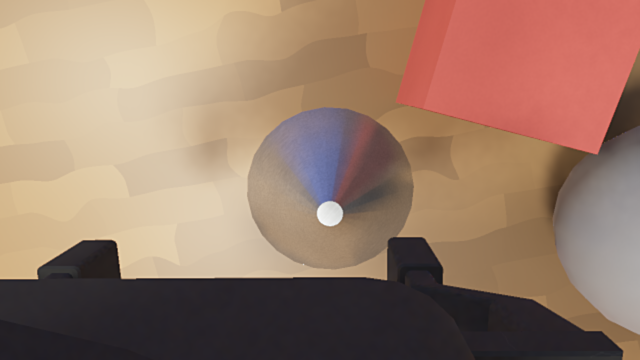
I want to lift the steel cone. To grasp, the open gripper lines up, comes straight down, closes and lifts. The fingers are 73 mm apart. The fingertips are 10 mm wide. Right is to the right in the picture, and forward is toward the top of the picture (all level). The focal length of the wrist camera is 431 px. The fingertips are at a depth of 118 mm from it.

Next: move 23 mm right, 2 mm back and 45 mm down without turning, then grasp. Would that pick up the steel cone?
No.

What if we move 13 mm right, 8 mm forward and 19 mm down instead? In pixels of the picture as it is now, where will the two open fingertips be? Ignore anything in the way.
(187, 213) and (421, 211)

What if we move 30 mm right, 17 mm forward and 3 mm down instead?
(229, 198) and (500, 195)

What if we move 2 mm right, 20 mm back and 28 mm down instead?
(170, 283) and (380, 282)
